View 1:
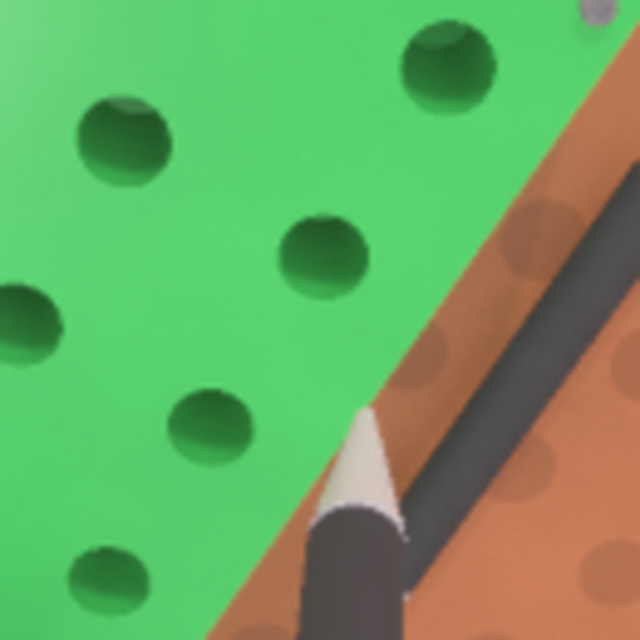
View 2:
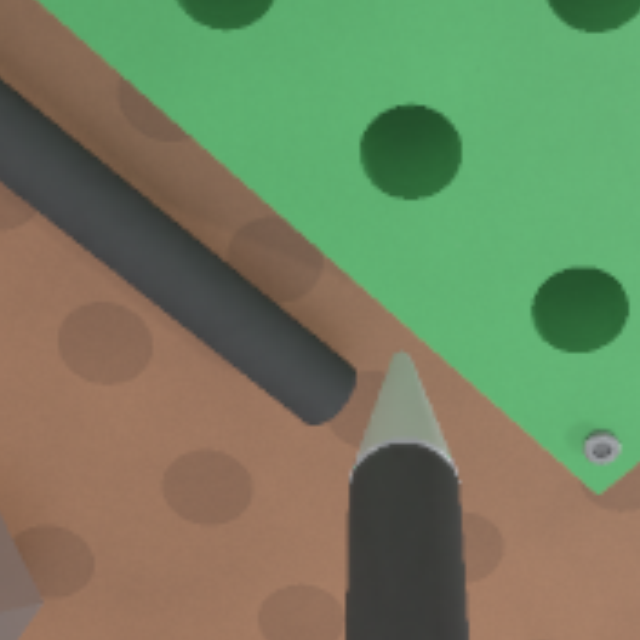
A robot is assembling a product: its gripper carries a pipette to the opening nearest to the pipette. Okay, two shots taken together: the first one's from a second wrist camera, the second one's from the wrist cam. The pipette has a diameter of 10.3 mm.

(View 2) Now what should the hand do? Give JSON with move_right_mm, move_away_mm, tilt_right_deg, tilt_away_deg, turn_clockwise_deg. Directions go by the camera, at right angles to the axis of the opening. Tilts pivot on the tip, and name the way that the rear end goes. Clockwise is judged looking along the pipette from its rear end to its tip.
{"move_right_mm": 1.7, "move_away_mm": -3.7, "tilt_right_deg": 0, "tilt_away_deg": 4, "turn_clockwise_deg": 0}
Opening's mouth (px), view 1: (323, 258)
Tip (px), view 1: (365, 415)
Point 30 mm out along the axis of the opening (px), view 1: (327, 361)
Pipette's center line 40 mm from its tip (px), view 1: (351, 615)
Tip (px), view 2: (401, 360)
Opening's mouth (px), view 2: (410, 152)
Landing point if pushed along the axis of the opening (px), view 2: (397, 182)
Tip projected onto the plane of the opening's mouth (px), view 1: (354, 263)
